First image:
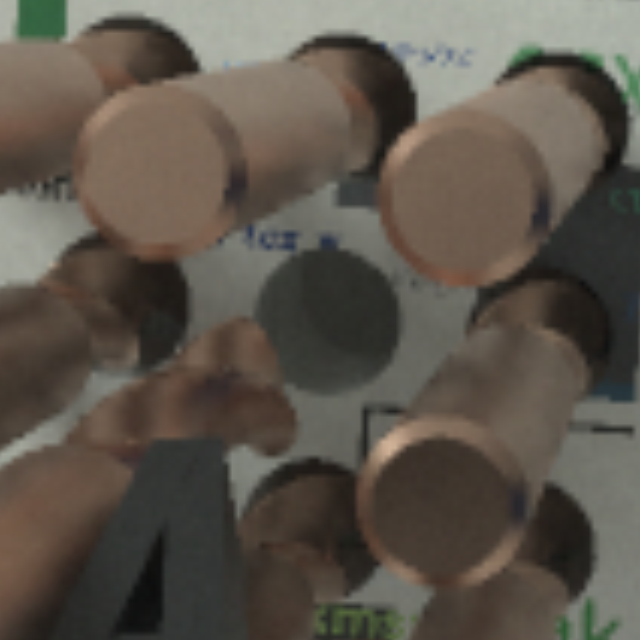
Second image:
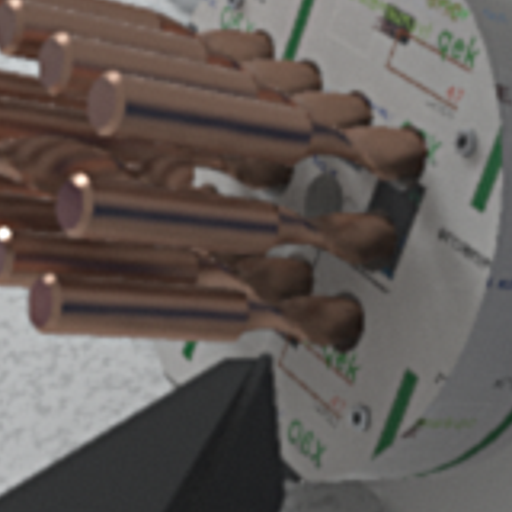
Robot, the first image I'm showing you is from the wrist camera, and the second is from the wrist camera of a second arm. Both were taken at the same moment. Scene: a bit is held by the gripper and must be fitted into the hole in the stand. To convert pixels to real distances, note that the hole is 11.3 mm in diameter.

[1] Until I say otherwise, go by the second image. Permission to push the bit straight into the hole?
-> Yes. It's lined up and straight, so guide it straight in.
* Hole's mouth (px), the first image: [327, 321]
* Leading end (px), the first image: [252, 385]
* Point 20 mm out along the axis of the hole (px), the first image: [278, 363]
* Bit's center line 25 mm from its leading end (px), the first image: [162, 461]
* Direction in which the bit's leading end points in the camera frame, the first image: [0.03, -0.10, 0.99]
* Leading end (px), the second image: [186, 184]
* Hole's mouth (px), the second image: [323, 203]
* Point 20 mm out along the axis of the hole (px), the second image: [233, 191]
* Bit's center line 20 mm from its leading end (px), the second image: [79, 169]
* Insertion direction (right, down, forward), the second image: [0.64, 0.04, 0.76]
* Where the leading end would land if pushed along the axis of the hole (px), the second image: [323, 203]
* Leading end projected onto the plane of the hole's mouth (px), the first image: [330, 321]
